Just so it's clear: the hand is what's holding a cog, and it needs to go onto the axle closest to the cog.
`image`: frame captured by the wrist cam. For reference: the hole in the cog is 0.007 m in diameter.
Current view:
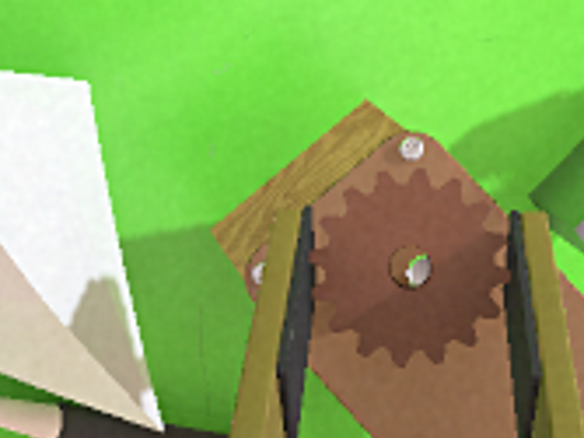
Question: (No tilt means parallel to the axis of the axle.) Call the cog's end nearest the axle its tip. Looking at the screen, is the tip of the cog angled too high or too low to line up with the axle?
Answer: Too high
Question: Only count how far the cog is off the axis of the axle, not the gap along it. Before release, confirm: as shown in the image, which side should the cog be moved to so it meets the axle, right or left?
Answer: Right
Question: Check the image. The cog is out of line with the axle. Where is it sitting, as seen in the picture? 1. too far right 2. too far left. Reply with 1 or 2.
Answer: 2
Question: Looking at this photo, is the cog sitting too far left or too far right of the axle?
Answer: It's sitting too far left.
